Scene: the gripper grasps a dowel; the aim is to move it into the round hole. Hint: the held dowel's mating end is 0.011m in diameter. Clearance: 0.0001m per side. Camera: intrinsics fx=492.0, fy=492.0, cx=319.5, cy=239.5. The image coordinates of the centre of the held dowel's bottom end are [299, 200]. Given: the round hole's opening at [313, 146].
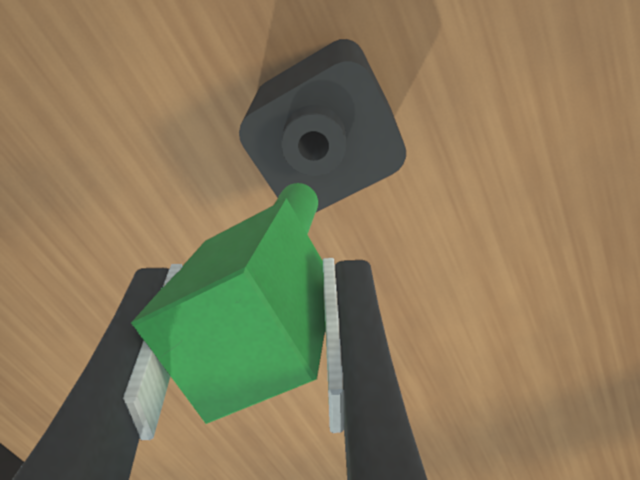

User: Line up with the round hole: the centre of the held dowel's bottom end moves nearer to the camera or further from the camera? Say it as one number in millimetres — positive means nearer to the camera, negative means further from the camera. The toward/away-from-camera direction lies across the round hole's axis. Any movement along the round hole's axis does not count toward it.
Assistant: 0.4
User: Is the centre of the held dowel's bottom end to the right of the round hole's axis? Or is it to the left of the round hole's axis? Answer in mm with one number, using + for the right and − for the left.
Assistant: -2.8
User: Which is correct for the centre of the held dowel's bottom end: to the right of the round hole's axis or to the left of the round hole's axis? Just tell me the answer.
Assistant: Left
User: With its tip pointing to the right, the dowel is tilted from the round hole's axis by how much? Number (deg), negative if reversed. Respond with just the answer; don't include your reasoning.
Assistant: 6
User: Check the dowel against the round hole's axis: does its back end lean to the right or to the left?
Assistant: Left
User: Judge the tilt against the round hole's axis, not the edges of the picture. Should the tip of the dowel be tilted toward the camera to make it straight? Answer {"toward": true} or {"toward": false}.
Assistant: {"toward": true}
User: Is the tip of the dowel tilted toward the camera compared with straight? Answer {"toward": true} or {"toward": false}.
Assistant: {"toward": false}
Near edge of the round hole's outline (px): [315, 131]
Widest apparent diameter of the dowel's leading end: 28 px
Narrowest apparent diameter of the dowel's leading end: 26 px
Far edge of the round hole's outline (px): [312, 160]
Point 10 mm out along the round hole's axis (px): [312, 156]
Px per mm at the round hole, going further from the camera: 2.7
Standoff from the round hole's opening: 43.8 mm
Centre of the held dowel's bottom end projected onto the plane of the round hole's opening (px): [305, 146]
